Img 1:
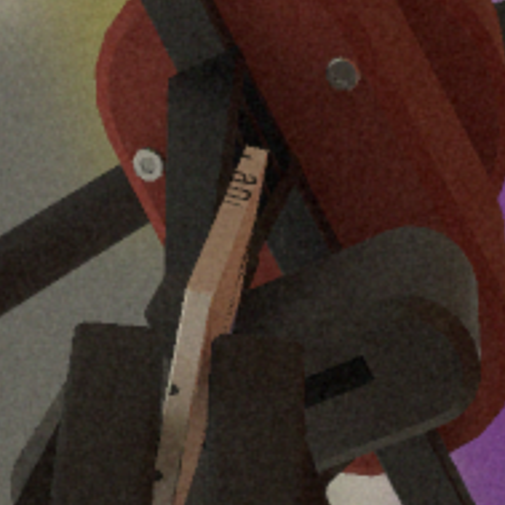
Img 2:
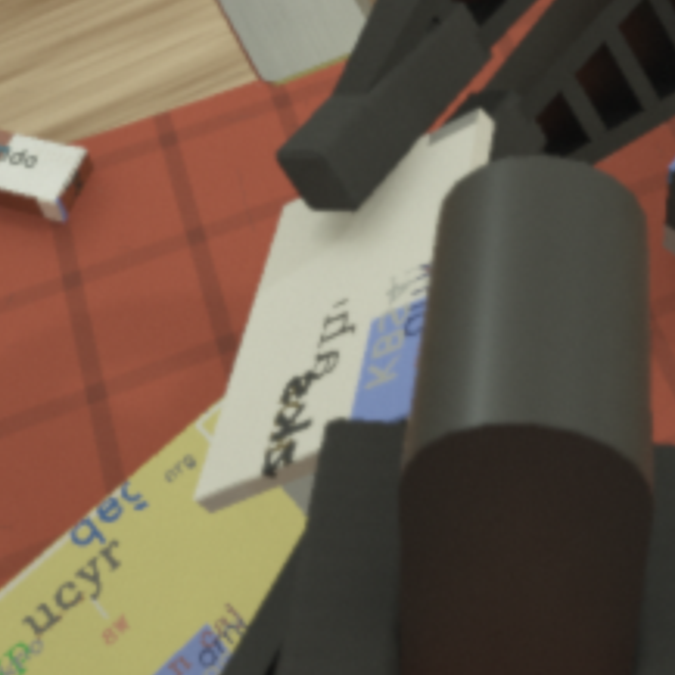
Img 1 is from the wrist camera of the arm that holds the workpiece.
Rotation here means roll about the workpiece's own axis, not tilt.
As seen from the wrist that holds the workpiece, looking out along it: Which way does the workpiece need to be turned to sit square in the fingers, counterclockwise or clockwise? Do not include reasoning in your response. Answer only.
Counterclockwise

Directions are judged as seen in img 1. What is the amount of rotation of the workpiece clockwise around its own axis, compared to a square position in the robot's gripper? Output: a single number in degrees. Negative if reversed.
6.8

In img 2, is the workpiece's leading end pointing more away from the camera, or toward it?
Toward
